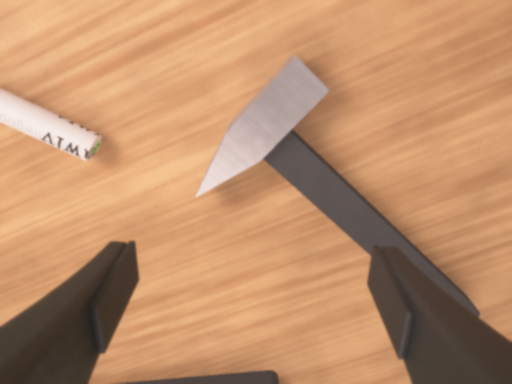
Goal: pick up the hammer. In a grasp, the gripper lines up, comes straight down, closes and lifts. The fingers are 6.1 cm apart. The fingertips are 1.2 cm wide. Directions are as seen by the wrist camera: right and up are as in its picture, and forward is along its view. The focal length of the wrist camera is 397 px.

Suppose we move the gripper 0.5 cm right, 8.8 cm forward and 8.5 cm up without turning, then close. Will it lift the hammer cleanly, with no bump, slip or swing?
No

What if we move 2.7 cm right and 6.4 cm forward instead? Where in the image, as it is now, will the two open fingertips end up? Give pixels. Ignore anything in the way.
[246, 234] and [389, 237]

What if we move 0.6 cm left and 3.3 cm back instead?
[49, 290] and [384, 297]

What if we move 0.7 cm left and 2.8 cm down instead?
[111, 366] and [342, 371]

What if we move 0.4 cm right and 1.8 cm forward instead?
[168, 250] and [366, 253]

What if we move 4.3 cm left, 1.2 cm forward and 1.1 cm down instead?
[5, 291] and [212, 295]
